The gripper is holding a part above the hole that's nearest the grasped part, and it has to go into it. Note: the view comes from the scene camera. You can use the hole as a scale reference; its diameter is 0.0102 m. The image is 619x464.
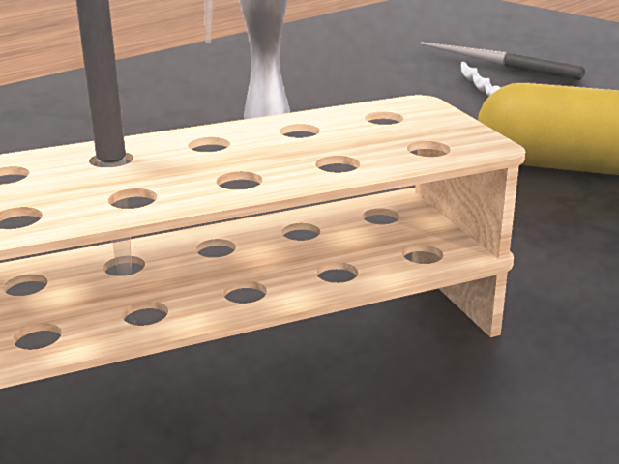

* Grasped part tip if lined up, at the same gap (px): (202, 38)
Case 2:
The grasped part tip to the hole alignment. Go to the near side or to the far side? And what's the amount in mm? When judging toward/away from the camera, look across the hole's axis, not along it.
Far side, 4 mm
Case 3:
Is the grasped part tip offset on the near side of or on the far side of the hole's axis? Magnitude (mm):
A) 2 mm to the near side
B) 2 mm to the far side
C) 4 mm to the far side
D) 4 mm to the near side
D
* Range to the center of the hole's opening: 21.0 cm
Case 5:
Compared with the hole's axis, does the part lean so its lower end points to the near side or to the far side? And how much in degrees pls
Near side, 9 degrees
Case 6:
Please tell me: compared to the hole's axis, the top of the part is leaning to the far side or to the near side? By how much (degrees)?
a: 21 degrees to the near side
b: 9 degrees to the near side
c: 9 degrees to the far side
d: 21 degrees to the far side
c
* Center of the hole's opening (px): (209, 144)
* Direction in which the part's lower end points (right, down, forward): [-0.07, 0.95, 0.29]
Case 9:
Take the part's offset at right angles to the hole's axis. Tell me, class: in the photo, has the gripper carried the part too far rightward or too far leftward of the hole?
It has carried it too far rightward.
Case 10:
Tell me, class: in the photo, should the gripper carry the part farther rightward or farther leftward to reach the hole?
It should carry it farther leftward.
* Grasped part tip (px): (207, 43)
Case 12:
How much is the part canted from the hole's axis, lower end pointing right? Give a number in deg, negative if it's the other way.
-6
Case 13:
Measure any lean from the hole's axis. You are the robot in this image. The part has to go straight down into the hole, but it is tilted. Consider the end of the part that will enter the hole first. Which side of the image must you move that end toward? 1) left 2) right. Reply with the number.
2
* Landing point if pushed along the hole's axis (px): (214, 150)
